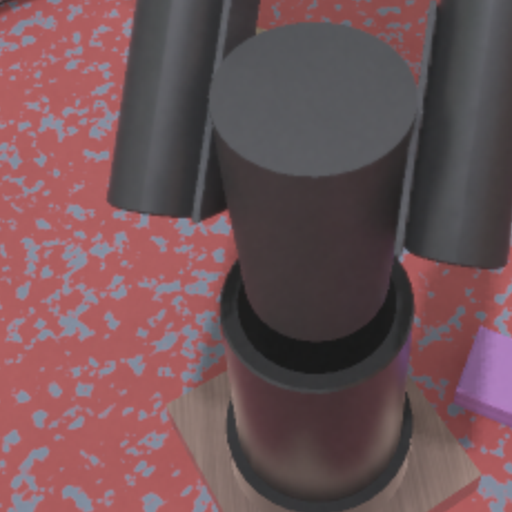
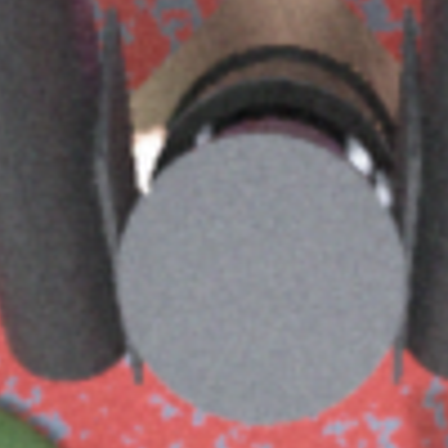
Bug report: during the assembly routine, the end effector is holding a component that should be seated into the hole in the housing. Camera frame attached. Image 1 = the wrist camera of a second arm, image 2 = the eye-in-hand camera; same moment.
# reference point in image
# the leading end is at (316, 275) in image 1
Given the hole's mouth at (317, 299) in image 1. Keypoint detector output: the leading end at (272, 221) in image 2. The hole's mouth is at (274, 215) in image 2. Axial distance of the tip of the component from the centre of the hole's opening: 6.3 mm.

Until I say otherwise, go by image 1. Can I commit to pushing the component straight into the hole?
Yes. It's lined up and straight, so guide it straight in.
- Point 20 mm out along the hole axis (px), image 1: (315, 221)
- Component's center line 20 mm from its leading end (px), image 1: (315, 192)
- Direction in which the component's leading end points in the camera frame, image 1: [0.00, 0.69, 0.72]
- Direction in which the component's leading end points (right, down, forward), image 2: [0.00, -0.37, 0.93]
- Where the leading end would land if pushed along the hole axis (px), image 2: (274, 213)
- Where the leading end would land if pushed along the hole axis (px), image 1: (317, 298)
